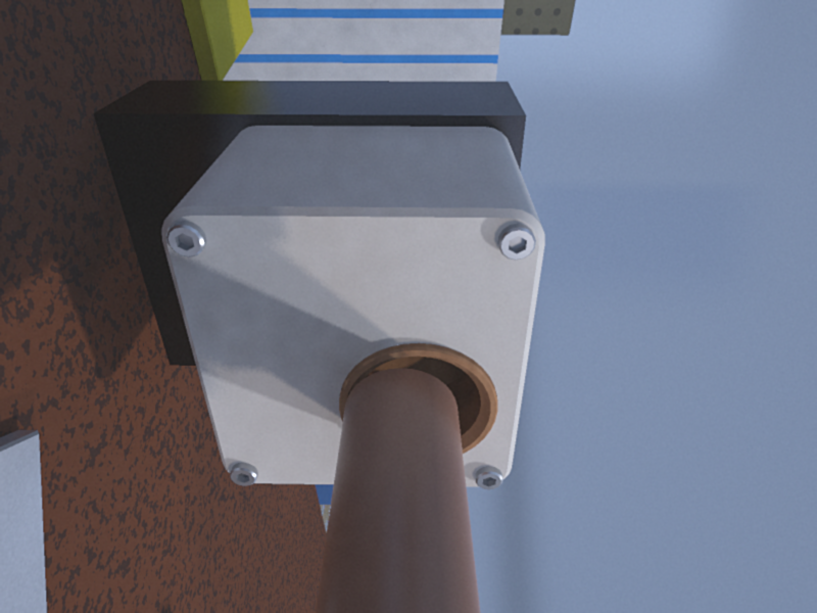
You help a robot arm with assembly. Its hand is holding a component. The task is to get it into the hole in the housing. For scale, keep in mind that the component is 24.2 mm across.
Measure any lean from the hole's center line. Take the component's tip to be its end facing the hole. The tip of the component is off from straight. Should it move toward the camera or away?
toward

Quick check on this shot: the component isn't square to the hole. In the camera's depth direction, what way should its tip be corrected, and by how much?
Toward the camera, 4°

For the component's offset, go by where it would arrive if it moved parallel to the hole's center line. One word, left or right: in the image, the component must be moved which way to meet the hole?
right

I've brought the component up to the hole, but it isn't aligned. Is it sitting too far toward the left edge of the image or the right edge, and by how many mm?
The left edge, 3.6 mm
